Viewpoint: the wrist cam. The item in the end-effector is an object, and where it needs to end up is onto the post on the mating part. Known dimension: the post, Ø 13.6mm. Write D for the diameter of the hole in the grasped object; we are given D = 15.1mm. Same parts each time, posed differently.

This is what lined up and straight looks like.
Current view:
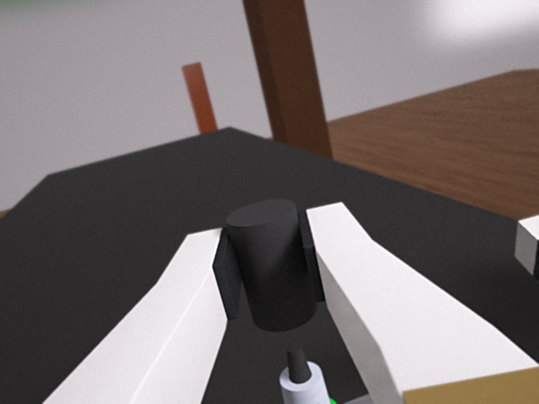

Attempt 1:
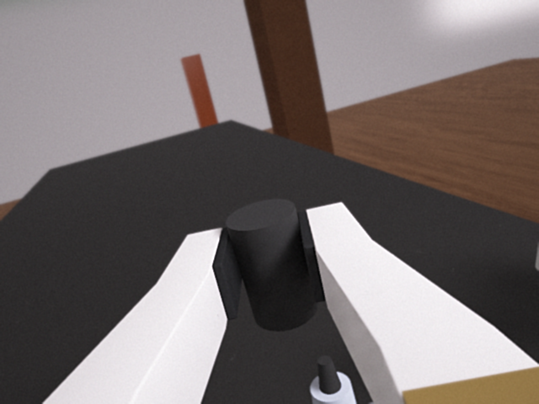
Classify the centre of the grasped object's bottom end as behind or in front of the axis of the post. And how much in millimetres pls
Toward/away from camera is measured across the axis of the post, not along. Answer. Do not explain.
0 mm
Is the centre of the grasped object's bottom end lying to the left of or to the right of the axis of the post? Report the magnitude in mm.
7 mm left
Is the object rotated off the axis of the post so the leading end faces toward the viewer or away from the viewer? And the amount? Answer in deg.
2.2° away
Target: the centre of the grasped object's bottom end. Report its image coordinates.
x=286, y=310
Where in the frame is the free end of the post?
x=324, y=360
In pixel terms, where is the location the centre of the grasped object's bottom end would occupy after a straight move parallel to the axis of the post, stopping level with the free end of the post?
x=300, y=367
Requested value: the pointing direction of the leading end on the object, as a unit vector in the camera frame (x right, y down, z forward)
[0.23, 0.91, 0.35]

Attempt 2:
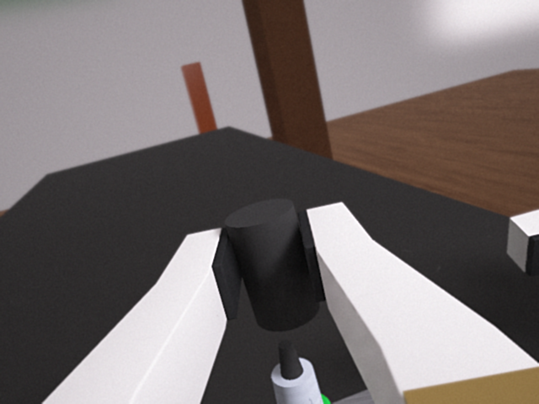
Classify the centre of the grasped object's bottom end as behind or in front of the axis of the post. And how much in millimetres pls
1 mm in front
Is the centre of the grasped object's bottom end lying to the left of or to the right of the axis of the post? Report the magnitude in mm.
3 mm right
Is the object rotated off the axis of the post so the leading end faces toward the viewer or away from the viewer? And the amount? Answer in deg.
0.4° toward
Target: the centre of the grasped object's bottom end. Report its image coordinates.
x=288, y=311
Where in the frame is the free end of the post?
x=285, y=344
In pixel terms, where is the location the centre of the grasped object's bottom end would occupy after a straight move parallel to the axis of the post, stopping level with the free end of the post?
x=295, y=343
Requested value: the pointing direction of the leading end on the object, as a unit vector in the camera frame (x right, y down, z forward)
[0.26, 0.92, 0.29]

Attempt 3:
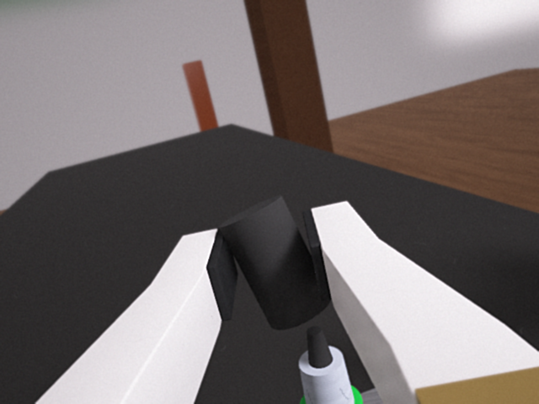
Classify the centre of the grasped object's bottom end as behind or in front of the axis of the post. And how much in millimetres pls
1 mm behind
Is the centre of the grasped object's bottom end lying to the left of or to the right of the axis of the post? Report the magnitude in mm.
2 mm left
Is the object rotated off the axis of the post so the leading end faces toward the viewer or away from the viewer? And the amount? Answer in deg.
11.0° toward
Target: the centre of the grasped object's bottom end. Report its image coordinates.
x=301, y=310
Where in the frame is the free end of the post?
x=314, y=330
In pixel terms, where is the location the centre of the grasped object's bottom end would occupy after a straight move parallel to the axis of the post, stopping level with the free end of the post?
x=305, y=329
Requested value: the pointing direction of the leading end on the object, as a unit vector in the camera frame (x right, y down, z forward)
[0.45, 0.89, 0.10]

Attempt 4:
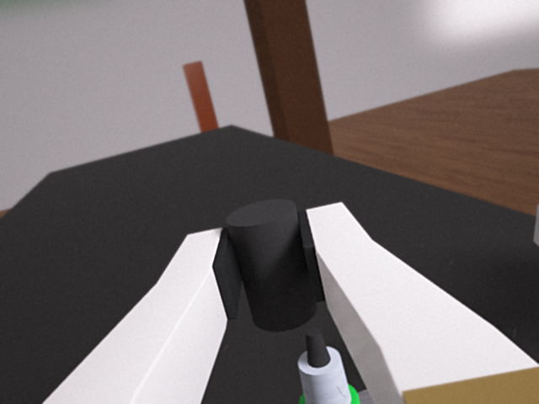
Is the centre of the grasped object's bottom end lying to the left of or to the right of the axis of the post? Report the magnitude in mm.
6 mm left
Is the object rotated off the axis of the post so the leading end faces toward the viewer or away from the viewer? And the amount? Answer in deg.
0.0°
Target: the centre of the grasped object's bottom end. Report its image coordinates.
x=285, y=312
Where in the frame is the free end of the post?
x=312, y=331
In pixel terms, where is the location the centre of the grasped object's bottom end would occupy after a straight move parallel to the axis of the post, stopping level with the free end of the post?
x=290, y=336
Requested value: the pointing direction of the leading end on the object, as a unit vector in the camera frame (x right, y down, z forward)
[0.22, 0.93, 0.29]

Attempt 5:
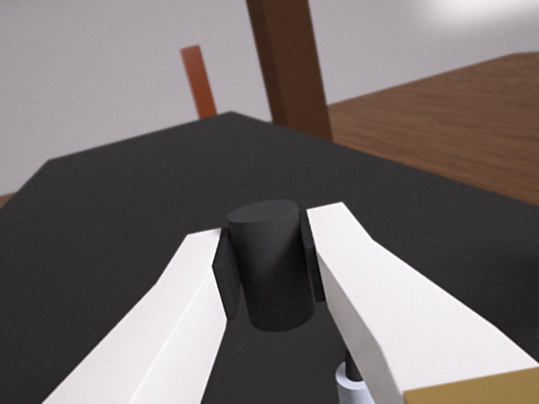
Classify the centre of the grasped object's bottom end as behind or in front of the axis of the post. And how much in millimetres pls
4 mm behind
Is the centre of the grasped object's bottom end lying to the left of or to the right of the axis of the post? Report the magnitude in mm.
17 mm left
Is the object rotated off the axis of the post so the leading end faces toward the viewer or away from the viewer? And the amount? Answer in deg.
4.5° toward
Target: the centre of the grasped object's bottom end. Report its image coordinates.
x=282, y=314
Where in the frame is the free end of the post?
x=352, y=345
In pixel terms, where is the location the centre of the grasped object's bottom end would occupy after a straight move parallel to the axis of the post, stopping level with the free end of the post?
x=290, y=348
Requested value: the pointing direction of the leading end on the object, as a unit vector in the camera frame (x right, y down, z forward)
[0.18, 0.95, 0.25]

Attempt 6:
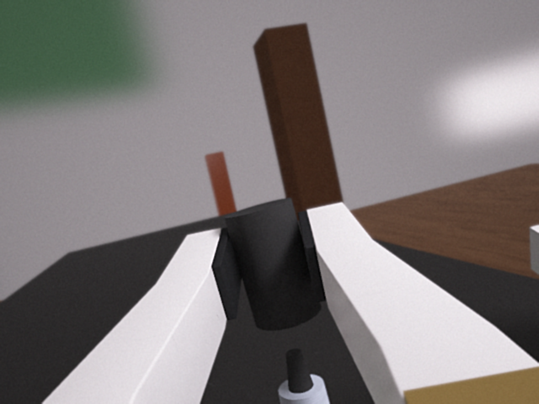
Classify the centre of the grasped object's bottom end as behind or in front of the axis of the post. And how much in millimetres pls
2 mm behind
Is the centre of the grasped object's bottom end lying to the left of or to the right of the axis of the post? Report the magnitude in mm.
1 mm right
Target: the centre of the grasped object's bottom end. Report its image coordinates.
x=288, y=315
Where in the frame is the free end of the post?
x=293, y=352
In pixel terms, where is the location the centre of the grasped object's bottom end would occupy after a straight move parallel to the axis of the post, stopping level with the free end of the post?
x=295, y=347
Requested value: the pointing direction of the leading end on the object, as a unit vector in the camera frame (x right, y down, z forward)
[0.27, 0.96, 0.09]

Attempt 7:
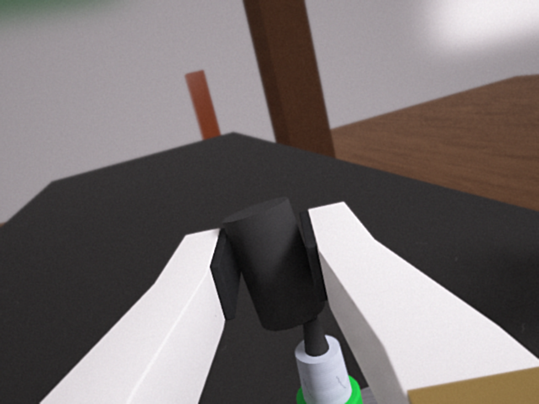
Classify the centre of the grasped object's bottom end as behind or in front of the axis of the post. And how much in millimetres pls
1 mm behind
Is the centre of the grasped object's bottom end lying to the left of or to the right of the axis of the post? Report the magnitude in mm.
4 mm left
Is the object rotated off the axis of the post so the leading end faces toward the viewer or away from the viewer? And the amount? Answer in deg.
8.5° toward
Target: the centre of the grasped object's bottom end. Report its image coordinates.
x=293, y=313
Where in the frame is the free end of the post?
x=309, y=318
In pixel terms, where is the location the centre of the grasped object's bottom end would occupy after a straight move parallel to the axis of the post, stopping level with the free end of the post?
x=294, y=319
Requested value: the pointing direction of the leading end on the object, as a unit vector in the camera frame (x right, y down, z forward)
[0.34, 0.93, 0.13]
